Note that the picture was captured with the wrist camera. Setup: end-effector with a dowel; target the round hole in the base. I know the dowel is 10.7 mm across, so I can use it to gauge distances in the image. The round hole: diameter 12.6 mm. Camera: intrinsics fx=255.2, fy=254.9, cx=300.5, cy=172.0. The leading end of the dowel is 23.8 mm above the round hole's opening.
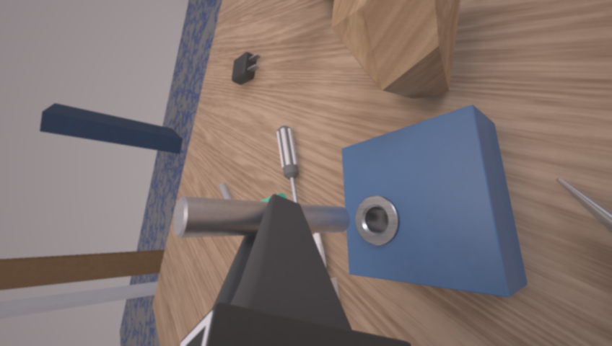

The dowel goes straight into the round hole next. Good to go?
Yes. It's lined up and straight, so push it straight in.

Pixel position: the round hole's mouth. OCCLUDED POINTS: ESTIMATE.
[374, 219]

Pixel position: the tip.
[340, 219]

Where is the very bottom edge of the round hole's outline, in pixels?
[374, 233]

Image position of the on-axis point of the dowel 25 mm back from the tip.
[293, 218]

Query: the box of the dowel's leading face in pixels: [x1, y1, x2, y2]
[332, 207, 349, 230]

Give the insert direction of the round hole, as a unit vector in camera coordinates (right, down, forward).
[0.77, 0.13, 0.63]

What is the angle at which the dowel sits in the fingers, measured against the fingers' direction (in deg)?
68

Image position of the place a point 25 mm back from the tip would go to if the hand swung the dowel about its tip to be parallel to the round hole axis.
[293, 218]

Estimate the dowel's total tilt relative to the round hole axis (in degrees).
0
